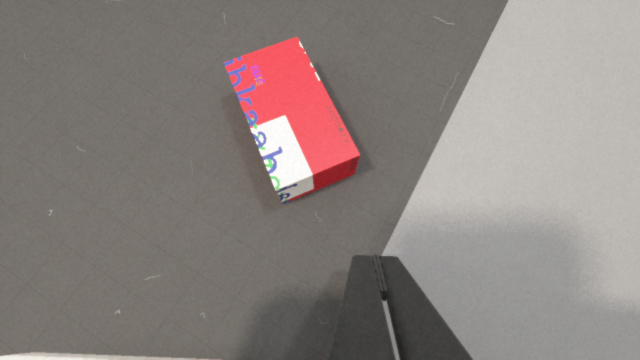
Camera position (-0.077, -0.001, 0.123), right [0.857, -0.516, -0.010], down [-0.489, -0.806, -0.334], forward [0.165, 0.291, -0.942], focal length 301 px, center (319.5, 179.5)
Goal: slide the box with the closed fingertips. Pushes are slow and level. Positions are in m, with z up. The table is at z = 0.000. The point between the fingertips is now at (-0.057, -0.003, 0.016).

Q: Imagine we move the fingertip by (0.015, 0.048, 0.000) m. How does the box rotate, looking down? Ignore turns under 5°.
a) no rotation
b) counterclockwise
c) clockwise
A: b

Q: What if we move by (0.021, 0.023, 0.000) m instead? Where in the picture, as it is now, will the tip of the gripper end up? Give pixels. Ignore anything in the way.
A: (386, 177)

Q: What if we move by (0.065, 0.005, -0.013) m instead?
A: (489, 169)
